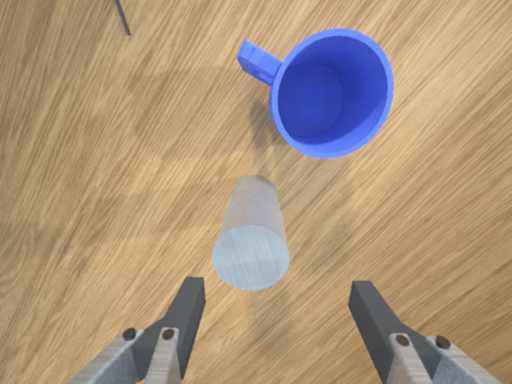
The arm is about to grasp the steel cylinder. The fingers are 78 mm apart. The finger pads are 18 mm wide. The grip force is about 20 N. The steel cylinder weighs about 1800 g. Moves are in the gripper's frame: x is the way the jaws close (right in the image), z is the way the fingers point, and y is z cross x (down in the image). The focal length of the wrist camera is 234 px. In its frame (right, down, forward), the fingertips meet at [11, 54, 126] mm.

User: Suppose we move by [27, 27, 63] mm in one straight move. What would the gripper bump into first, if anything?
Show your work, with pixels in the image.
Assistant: Path of the gripper's tip: [277, 292] to [302, 262]
Height above the table: 144 mm to 81 mm
After 34 mm, a finger hits the steel cylinder at [232, 263].
Answer: The steel cylinder

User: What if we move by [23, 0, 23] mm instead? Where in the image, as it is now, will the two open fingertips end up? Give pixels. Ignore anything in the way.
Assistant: [250, 264] and [374, 266]

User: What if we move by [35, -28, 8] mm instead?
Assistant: [270, 239] and [419, 241]

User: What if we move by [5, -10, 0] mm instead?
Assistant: [212, 275] and [361, 279]

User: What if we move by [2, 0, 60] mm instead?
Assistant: [224, 234] and [324, 236]

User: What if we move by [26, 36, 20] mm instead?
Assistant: [253, 313] and [371, 315]

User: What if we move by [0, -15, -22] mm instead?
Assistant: [191, 299] and [373, 304]

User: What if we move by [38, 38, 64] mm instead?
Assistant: [269, 271] and [361, 273]
